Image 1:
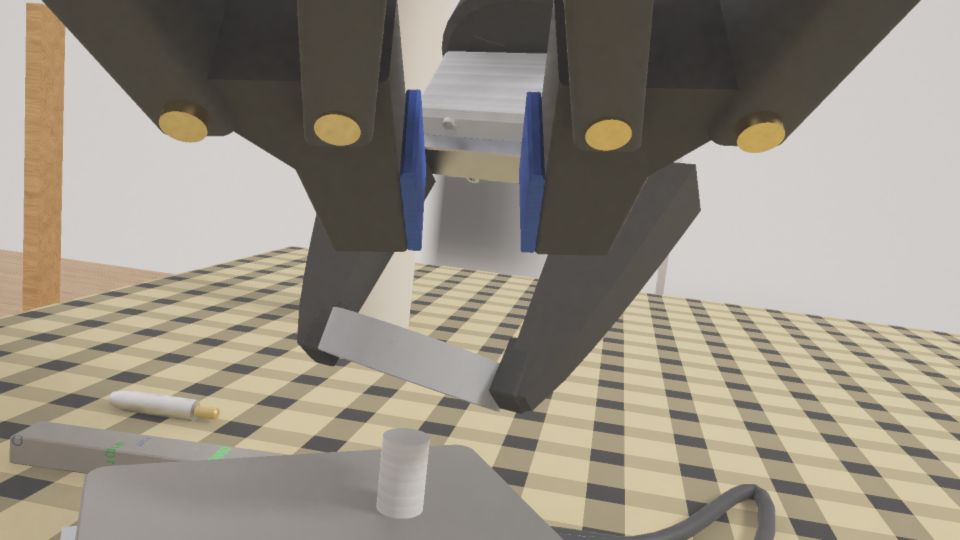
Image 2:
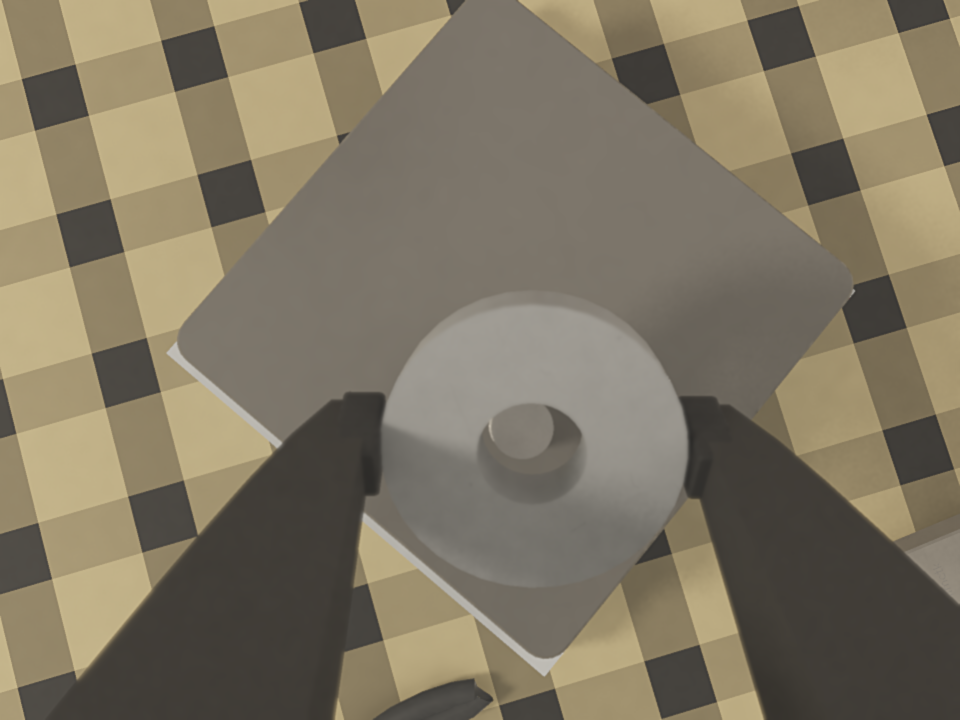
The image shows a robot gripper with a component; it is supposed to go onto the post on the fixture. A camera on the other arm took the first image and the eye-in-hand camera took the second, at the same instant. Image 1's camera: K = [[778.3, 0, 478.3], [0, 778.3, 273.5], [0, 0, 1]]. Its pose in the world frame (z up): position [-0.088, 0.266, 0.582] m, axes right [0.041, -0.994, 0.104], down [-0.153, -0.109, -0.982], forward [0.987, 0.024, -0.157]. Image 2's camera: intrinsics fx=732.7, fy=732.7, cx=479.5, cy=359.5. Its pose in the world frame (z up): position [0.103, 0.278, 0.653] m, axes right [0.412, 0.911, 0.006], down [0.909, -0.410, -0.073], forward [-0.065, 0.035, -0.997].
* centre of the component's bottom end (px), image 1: (408, 380)
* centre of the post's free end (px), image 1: (406, 436)
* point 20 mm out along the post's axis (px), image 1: (413, 364)
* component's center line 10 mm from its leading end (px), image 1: (421, 344)
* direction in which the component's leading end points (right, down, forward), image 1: [-0.33, 0.93, -0.14]
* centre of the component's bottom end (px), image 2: (531, 428)
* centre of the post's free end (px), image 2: (522, 427)
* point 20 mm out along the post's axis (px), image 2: (529, 429)
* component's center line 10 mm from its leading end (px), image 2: (531, 451)
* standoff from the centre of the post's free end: 0.016 m
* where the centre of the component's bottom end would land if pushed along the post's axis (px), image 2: (525, 426)
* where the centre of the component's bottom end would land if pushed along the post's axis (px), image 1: (403, 436)

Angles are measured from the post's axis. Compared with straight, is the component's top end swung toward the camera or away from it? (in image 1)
The top end is swung away from the camera.

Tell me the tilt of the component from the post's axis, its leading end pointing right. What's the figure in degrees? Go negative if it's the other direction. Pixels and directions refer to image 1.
-14

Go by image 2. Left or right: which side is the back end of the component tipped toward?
Left

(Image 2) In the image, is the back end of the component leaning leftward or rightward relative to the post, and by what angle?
Leftward, 4°
